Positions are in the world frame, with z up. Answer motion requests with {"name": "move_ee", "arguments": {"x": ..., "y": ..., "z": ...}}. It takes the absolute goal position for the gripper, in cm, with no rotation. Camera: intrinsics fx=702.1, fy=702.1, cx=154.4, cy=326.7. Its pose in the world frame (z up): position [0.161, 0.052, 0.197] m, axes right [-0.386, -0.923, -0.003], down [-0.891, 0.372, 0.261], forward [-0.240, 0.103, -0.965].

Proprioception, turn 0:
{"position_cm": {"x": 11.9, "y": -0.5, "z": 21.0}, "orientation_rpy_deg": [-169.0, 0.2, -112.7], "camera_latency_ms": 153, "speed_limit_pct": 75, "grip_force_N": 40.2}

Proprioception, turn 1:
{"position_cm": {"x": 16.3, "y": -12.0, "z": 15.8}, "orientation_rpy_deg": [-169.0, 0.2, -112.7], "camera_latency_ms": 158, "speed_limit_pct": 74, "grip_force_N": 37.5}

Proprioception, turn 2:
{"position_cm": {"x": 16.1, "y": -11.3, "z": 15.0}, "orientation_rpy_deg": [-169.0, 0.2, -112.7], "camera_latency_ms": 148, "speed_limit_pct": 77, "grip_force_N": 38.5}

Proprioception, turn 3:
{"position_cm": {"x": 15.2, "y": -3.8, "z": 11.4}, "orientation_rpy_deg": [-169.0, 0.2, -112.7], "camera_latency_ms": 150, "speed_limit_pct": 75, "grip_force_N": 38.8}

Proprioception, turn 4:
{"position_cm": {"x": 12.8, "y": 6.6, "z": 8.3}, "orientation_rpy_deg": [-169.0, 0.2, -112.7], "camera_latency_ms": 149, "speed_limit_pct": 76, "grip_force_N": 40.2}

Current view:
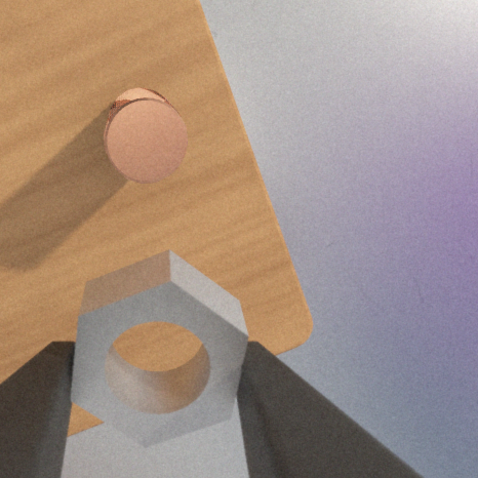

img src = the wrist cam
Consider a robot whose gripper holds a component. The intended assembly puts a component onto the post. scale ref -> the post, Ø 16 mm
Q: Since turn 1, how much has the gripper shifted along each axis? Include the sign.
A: {"x": -3.5, "y": 18.6, "z": -7.5}
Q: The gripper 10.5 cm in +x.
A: {"name": "move_ee", "arguments": {"x": 23.3, "y": 6.6, "z": 8.3}}
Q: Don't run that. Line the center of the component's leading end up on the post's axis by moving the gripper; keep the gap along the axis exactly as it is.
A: {"name": "move_ee", "arguments": {"x": 15.5, "y": 5.6, "z": 8.6}}
